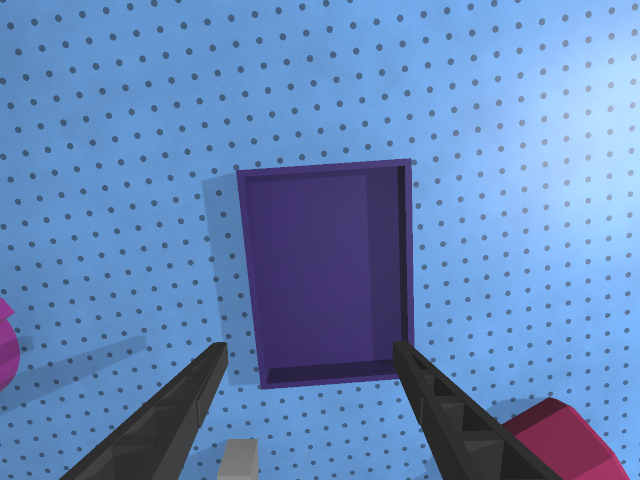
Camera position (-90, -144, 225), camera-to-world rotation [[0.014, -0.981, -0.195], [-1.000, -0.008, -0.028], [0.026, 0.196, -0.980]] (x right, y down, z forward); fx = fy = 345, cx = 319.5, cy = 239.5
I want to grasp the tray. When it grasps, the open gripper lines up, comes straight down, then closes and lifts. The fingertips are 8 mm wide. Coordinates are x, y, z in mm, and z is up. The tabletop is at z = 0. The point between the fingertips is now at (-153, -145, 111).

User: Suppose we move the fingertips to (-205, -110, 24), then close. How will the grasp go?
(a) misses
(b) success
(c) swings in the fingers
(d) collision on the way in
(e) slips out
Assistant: a

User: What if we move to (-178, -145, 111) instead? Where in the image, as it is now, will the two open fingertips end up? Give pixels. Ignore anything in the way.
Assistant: (230, 413) and (389, 411)
